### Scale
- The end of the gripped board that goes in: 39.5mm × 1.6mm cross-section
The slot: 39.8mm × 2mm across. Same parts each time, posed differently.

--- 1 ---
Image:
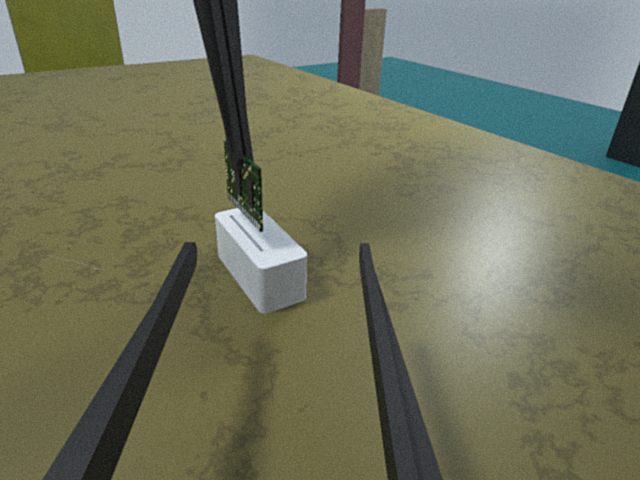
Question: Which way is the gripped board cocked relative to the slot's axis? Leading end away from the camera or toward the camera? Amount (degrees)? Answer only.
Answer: 0.0°

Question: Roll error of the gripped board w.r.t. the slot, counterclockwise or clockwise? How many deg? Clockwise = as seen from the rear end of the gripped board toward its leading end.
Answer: 0.0°

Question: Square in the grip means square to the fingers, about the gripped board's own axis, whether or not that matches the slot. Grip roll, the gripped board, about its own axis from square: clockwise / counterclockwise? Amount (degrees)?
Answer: 0.0°
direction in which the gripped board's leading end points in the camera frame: [-0.03, 0.86, 0.50]

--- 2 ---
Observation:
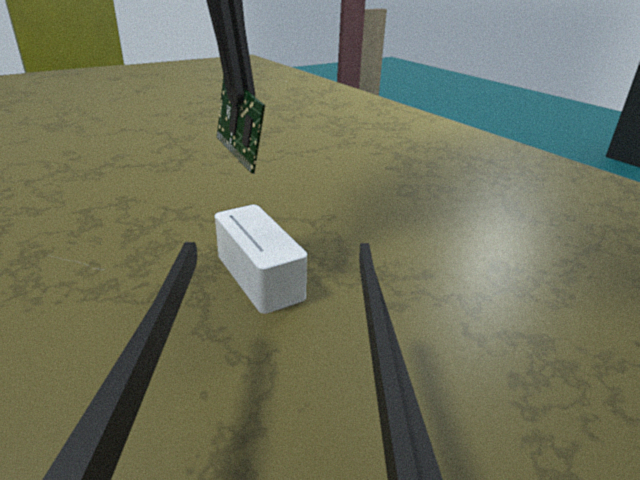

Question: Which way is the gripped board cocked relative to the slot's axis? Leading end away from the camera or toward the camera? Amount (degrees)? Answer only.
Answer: away, 2.6°

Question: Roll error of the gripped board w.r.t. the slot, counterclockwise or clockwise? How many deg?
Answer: counterclockwise, 2.1°

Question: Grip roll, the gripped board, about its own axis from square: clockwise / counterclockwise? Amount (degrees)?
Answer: clockwise, 2.7°
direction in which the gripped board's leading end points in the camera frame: [-0.21, 0.84, 0.50]

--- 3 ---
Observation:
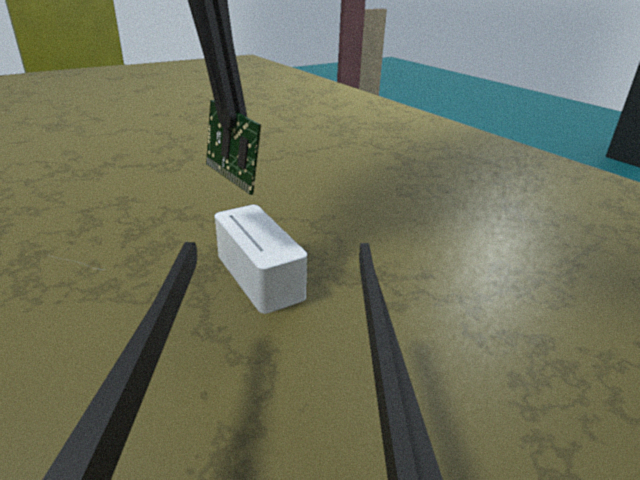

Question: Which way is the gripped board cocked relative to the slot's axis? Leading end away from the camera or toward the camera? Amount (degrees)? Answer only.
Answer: toward, 2.7°

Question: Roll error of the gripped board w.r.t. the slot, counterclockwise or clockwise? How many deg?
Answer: counterclockwise, 8.9°

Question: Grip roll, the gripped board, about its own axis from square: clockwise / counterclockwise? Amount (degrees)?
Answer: clockwise, 0.1°
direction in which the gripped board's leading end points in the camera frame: [-0.17, 0.89, 0.43]

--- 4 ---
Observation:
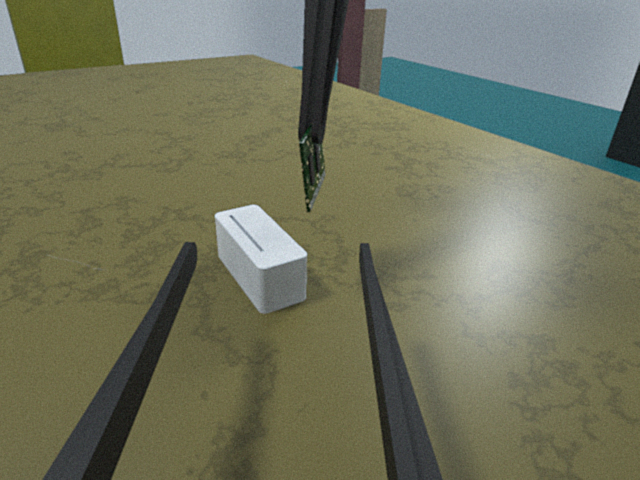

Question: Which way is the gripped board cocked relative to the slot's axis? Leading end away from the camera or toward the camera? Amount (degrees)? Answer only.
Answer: toward, 0.9°

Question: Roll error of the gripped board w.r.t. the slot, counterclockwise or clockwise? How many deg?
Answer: clockwise, 41.0°

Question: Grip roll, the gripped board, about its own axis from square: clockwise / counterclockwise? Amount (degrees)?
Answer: counterclockwise, 7.4°
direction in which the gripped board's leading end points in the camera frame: [0.09, 0.86, 0.50]

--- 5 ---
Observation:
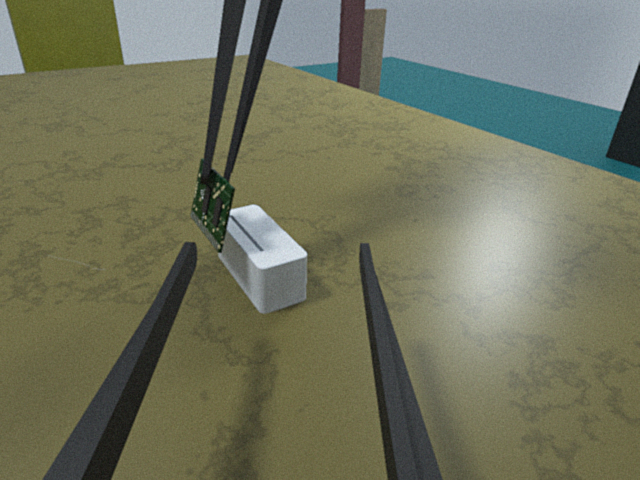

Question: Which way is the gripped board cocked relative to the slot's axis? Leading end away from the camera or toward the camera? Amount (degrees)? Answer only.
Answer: toward, 5.9°

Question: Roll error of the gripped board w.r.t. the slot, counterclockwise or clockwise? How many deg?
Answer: counterclockwise, 0.3°

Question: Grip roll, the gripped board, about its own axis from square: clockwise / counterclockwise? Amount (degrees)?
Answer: counterclockwise, 26.5°
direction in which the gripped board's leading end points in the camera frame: [-0.26, 0.90, 0.35]

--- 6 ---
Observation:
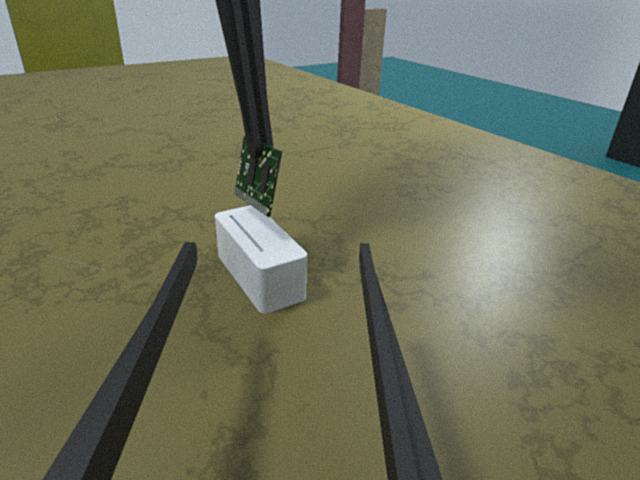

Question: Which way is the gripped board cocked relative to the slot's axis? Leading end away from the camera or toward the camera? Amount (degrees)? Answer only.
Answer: toward, 12.7°

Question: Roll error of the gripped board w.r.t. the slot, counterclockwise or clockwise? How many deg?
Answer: 0.0°

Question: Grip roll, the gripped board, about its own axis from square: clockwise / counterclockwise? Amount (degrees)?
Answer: counterclockwise, 1.0°
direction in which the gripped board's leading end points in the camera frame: [-0.21, 0.94, 0.27]

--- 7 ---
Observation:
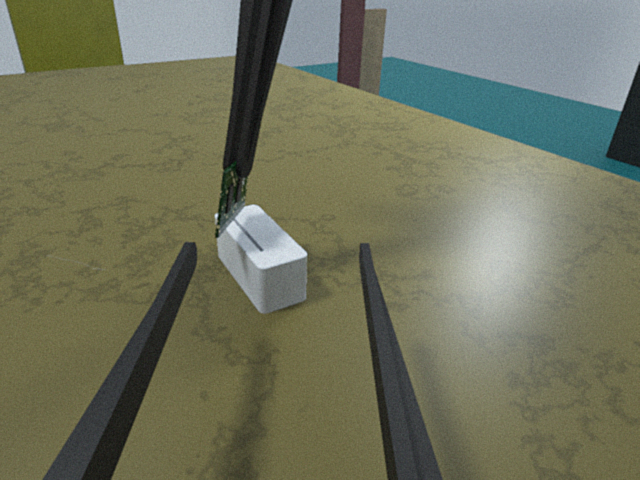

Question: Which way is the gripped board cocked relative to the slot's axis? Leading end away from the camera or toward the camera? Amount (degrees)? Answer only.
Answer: toward, 3.7°

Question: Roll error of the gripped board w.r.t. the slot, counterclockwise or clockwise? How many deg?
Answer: clockwise, 39.9°

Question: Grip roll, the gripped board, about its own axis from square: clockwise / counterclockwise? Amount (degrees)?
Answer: counterclockwise, 13.1°
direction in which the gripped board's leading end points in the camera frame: [-0.20, 0.89, 0.41]

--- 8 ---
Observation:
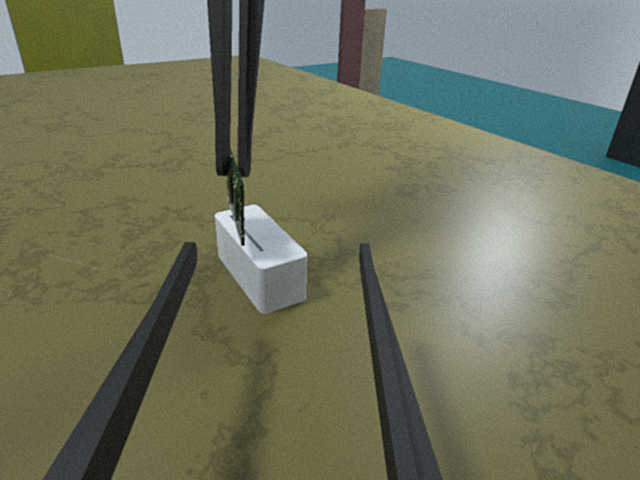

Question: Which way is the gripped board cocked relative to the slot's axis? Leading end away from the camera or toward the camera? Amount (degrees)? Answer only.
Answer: away, 5.7°

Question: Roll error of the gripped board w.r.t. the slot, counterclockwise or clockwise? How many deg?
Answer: clockwise, 12.9°

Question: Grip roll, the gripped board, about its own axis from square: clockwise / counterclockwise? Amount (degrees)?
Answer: counterclockwise, 26.3°
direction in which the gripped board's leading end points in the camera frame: [-0.08, 0.81, 0.58]
